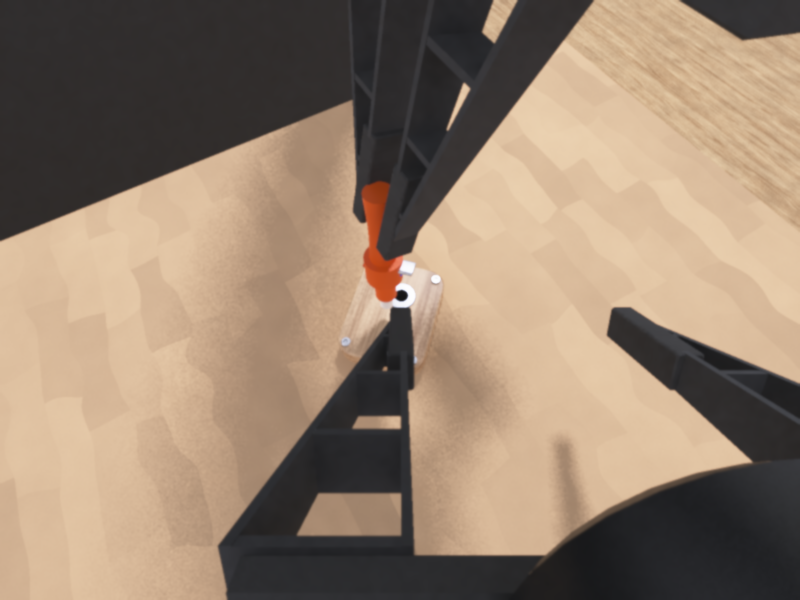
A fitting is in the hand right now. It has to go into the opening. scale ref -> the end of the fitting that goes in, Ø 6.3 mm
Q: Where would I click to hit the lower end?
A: [386, 303]

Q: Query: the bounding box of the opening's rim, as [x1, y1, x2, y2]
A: [394, 289, 408, 301]

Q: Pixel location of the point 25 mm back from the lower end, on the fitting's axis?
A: [384, 273]

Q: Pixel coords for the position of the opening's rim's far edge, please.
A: [400, 289]

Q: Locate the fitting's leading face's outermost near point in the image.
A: [387, 309]

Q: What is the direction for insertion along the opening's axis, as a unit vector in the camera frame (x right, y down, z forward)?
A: [0.03, 0.43, 0.90]

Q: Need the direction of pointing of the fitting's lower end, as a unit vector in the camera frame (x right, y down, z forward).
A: [0.01, 0.54, 0.84]

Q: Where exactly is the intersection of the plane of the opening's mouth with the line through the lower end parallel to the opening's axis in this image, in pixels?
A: [388, 311]

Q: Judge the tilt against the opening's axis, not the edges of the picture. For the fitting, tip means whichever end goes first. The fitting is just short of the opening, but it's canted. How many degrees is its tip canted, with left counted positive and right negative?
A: +2°

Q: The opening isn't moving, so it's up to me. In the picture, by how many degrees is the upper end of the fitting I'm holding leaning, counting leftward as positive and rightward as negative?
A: -2°

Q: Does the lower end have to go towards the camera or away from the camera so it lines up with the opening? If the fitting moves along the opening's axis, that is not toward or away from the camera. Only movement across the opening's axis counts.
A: away

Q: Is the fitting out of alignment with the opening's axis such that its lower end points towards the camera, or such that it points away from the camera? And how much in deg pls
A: 7° towards

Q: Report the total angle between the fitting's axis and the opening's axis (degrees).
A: 7
